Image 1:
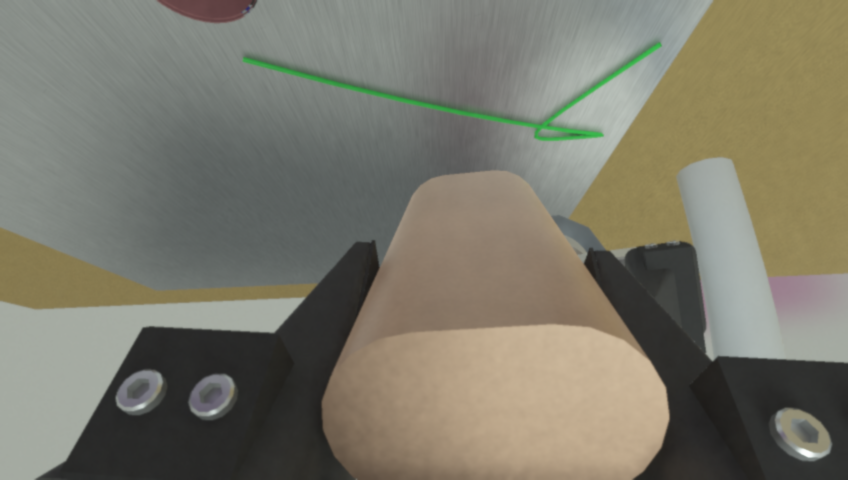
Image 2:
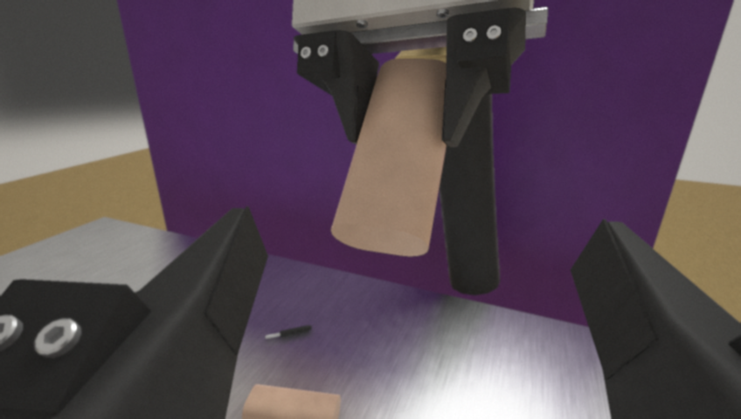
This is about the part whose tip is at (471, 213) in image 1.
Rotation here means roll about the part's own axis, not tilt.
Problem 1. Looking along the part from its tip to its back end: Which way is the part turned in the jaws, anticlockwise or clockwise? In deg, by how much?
7° clockwise
